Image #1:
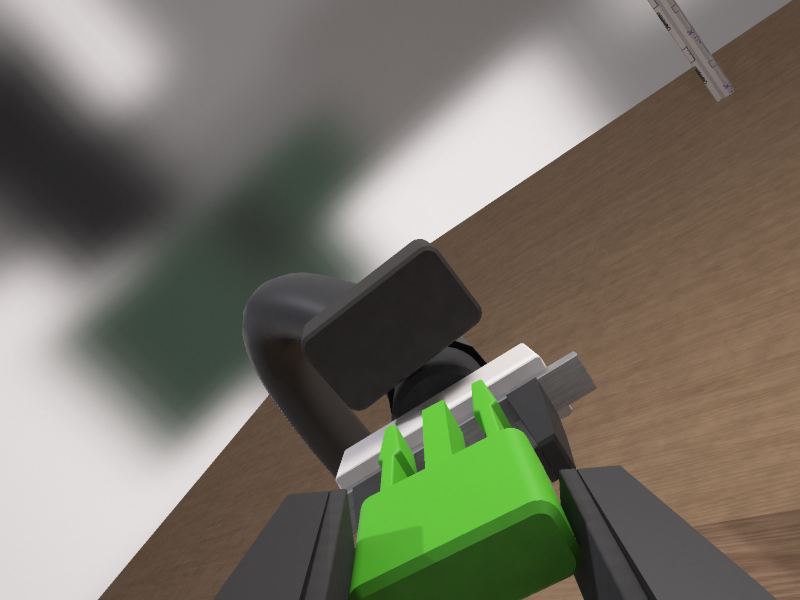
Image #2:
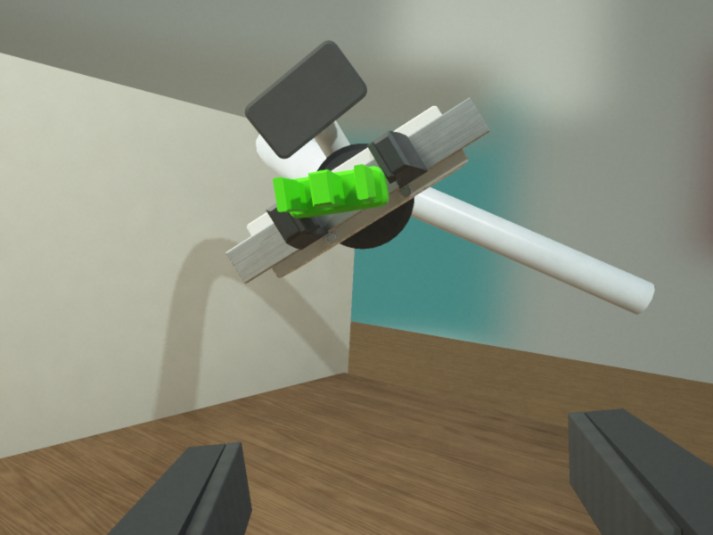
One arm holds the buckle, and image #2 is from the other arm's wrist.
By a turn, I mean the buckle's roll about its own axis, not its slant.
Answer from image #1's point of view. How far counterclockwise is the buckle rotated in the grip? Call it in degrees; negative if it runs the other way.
+23
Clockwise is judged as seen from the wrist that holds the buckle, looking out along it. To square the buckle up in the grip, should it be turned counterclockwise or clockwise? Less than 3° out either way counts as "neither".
clockwise
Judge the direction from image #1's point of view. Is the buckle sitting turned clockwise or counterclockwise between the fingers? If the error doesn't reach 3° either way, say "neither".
counterclockwise
